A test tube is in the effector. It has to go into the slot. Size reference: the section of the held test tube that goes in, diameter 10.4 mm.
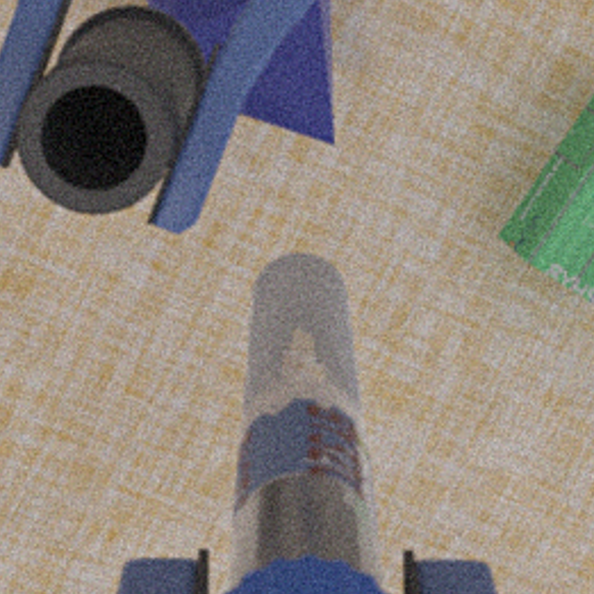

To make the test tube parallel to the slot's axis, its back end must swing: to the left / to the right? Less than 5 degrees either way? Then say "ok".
ok
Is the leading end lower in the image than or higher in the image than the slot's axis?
lower
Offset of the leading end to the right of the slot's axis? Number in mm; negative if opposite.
23
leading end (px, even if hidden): (299, 298)
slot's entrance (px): (93, 138)
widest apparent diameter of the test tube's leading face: 88 px
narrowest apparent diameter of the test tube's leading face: 85 px
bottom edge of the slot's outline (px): (94, 191)
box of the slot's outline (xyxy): [40, 84, 147, 191]
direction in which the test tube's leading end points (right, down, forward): [0.03, -0.19, 0.98]
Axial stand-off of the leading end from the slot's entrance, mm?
Can't tell exactly from nearly end-on: roughly 0 to 20 mm. A look from the side would settle it.
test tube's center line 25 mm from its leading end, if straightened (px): (297, 360)
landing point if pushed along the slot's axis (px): (300, 273)
